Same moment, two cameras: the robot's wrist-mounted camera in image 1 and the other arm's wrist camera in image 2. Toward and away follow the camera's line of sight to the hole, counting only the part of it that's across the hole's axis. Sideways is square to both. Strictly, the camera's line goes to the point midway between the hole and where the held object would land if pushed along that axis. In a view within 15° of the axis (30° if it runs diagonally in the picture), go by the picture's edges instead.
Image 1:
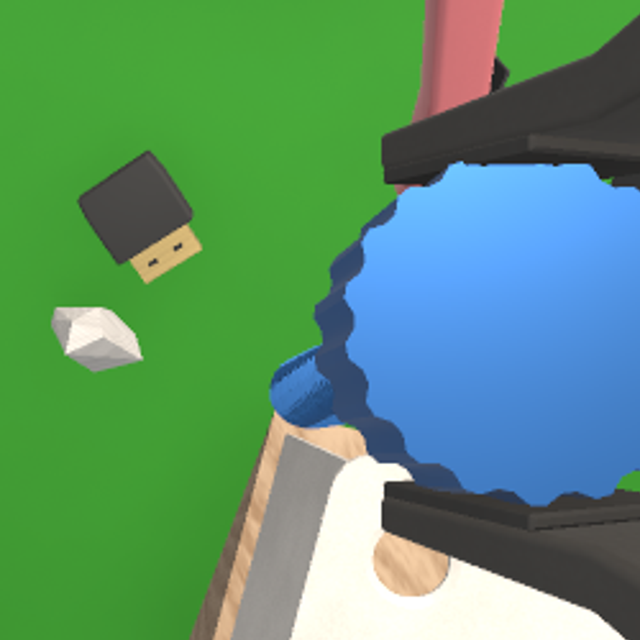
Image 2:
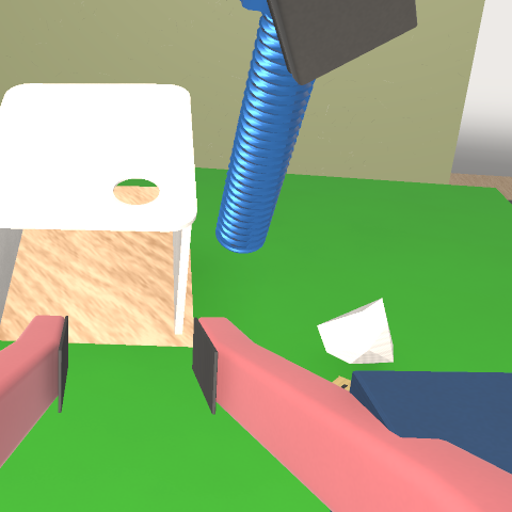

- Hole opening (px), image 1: [412, 561]
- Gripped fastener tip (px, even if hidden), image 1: [305, 392]
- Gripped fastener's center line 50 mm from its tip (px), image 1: [382, 368]
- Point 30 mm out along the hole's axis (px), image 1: [475, 603]
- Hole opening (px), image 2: [136, 188]
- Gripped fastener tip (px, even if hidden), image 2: [239, 235]
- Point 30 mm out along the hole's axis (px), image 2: [137, 113]
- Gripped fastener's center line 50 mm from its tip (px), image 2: [274, 104]
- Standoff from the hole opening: 5.1 mm
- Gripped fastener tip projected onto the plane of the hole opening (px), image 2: [238, 247]
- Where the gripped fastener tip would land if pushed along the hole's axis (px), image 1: [299, 391]
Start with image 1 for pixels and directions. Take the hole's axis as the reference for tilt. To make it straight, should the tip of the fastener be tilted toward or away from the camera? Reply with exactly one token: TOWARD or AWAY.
TOWARD
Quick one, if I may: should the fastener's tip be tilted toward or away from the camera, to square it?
Toward
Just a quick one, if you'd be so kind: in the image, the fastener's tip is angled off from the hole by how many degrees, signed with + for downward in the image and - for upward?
+7°
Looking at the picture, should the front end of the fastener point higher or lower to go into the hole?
higher
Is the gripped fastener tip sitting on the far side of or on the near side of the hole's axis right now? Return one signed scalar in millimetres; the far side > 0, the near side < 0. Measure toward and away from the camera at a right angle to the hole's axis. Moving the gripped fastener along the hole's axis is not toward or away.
-38.4
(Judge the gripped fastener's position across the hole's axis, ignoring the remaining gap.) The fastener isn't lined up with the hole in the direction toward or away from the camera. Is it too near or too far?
Too near
